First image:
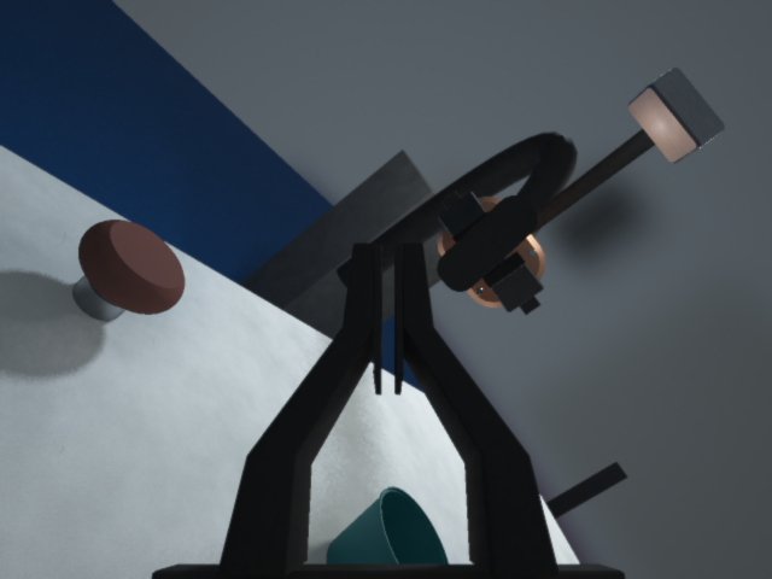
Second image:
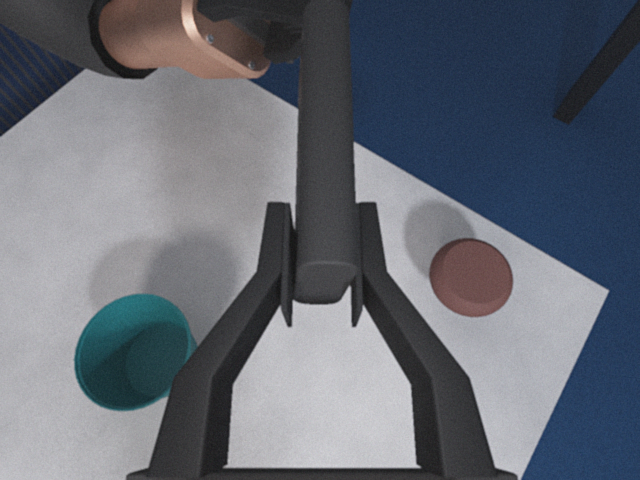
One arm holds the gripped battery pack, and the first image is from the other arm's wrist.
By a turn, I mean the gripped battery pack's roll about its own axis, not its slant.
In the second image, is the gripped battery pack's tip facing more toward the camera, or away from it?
Away
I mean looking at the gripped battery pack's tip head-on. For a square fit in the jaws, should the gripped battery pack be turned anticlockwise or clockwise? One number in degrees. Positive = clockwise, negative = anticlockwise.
6
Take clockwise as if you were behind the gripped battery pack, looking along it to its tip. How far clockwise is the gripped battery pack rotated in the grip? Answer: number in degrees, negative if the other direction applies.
6
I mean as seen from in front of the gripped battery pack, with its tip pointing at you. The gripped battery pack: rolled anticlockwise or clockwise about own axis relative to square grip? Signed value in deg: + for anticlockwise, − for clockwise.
6
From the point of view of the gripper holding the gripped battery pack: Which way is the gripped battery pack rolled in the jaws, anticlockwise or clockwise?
Clockwise
